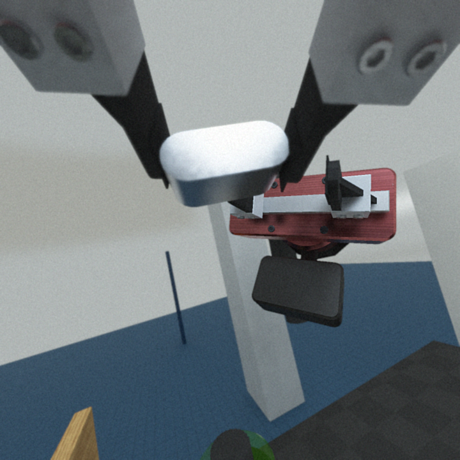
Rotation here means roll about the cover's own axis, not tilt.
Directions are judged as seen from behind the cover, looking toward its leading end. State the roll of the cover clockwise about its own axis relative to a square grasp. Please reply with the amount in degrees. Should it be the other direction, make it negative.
-15
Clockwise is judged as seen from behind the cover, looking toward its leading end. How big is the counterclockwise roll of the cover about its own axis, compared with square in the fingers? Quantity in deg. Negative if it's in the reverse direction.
15
